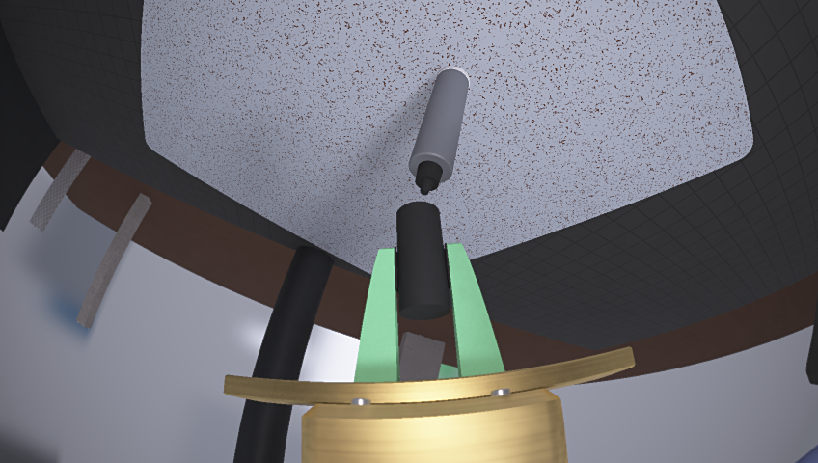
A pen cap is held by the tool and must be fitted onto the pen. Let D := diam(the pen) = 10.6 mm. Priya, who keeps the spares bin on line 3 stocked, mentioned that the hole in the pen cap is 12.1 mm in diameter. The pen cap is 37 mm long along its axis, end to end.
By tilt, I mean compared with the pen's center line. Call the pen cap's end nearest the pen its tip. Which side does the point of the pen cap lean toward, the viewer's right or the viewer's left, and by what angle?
The viewer's left, 15°
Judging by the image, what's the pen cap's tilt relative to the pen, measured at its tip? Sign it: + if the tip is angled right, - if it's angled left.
-15°
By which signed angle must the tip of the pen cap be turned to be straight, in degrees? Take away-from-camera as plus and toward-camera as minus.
-3°
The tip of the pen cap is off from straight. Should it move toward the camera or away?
toward
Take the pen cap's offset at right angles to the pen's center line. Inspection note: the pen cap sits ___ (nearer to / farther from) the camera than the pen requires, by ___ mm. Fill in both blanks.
Nearer to, 1.8 mm
